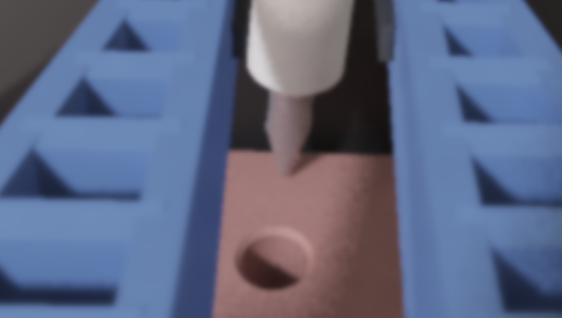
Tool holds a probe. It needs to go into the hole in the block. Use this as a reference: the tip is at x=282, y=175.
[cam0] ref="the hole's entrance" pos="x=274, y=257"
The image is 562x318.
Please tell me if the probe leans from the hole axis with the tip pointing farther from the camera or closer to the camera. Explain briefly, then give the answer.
Tip at x=282, y=175
20 mm back along its center line: x=296, y=58
If it were straight, that would be at x=282, y=61
The difference has a component of 3.2 px farther from the camera
At about 5.16 px/mm, that's 3.2 / 5.16 = 0.6 mm
Its back end leans asin(0.6 / 20) = 2° that way, so its tip points closer to the camera
Final answer: closer

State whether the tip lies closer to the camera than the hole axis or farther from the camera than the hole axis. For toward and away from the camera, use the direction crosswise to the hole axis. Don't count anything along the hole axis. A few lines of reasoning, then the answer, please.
Tip at x=282, y=175, hole at x=274, y=257
Gap along the axis ≈ 1.6 mm
Pushed straight in, it lands at x=282, y=183
Its miss has a component of 73.6 px farther from the camera
Scale that way ≈ 5.96 px/mm
Offset = 73.6 / 5.96 = 12.3 mm
Final answer: farther

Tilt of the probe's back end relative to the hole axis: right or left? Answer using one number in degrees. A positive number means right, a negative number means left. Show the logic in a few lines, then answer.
Tip at x=282, y=175
20 mm back along its center line: x=296, y=58
If it were straight, that would be at x=282, y=61
The difference has a component of 14.0 px right
At about 7.96 px/mm, that's 14.0 / 7.96 = 1.8 mm
Its back end leans asin(1.8 / 20) = 5° that way, so its tip points left
Final answer: 5

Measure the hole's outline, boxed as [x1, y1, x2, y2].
[240, 230, 308, 285]

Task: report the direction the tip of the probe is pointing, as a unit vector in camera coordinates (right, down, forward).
[-0.10, 0.87, 0.49]

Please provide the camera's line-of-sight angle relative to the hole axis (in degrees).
40°

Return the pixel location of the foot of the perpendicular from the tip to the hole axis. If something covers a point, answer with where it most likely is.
x=274, y=249
